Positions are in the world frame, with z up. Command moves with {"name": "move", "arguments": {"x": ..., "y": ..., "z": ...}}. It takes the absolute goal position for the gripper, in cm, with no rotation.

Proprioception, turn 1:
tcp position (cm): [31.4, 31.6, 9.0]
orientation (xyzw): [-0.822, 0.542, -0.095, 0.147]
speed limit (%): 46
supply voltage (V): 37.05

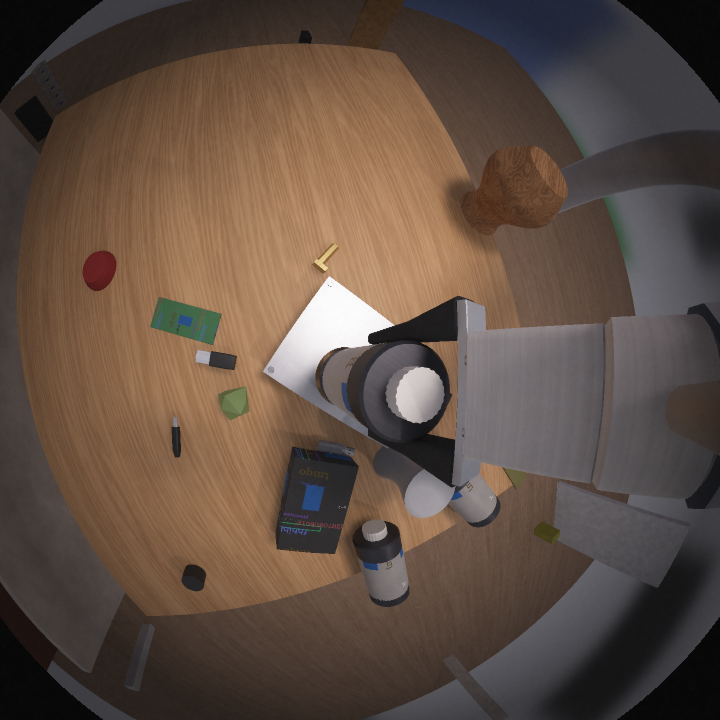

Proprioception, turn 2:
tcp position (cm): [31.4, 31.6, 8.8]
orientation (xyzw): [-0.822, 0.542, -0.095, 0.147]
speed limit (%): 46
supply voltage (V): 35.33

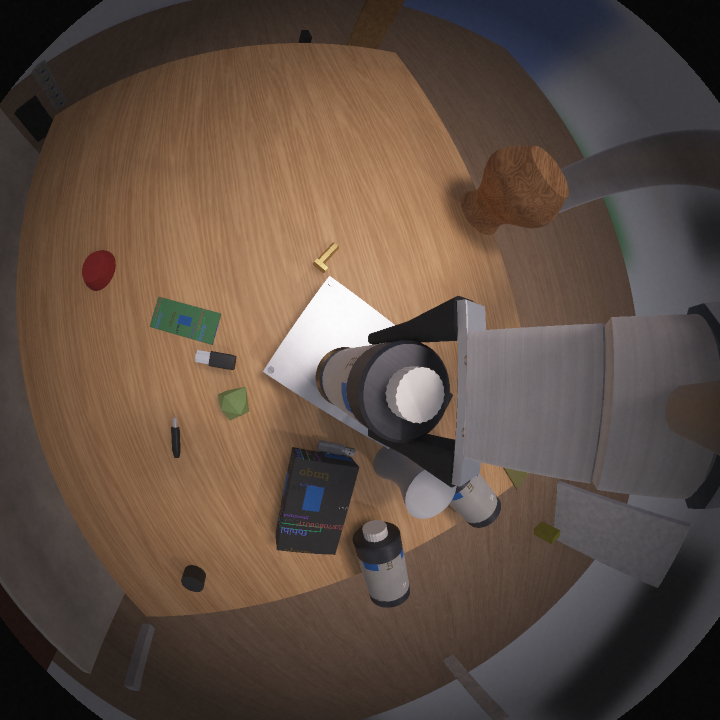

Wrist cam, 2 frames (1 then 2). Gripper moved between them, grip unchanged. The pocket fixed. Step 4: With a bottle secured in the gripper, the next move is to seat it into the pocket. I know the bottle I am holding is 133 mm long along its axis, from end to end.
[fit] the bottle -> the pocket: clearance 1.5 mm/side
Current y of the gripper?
31.6

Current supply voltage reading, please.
35.33 V

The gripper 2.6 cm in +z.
{"name": "move", "arguments": {"x": 31.4, "y": 31.6, "z": 11.4}}
